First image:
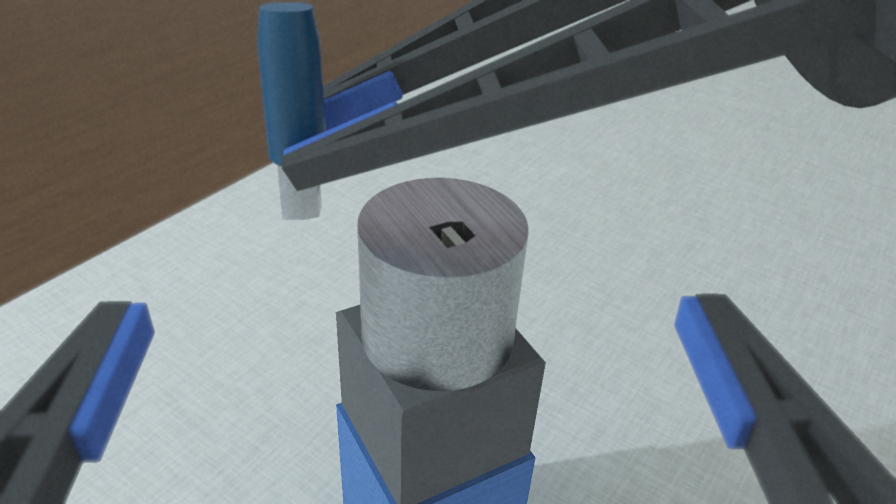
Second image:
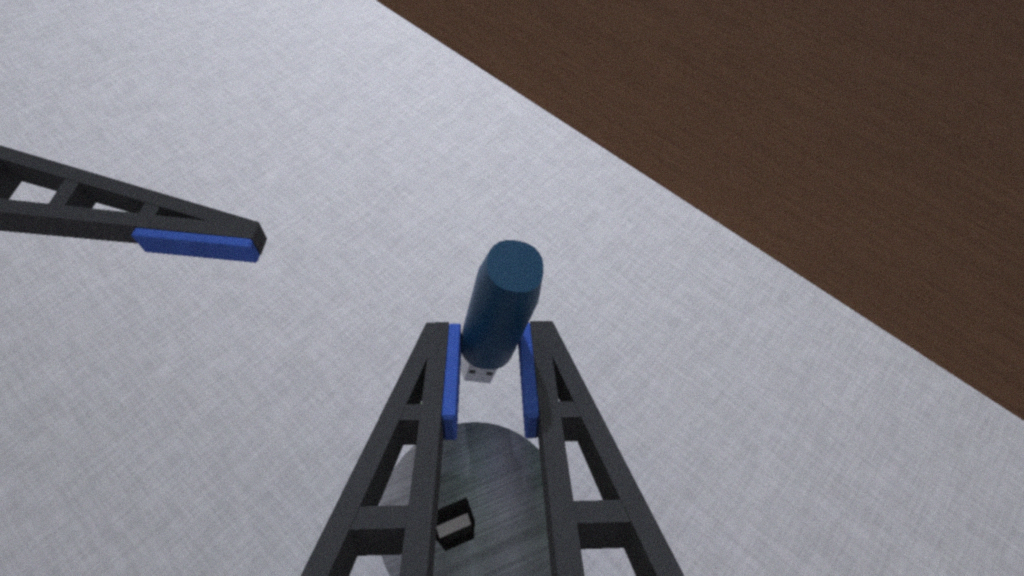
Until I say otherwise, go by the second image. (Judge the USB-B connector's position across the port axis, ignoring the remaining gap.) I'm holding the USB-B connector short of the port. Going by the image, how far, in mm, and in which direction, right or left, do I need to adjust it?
3.9 mm, left
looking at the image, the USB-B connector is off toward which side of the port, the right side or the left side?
the right side
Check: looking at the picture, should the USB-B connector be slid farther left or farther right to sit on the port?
Farther left
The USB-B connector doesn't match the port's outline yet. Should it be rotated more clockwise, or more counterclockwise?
It should be rotated more counterclockwise.
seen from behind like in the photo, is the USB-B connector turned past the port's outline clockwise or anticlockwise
clockwise
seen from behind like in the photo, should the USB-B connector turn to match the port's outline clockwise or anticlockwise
anticlockwise
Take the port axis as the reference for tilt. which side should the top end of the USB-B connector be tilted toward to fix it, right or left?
left
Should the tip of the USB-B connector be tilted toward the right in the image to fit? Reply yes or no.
yes
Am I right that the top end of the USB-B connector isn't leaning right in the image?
No
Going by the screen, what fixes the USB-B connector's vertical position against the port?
Bring it lower
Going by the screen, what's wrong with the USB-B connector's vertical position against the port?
It's high
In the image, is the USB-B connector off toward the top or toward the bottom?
Top
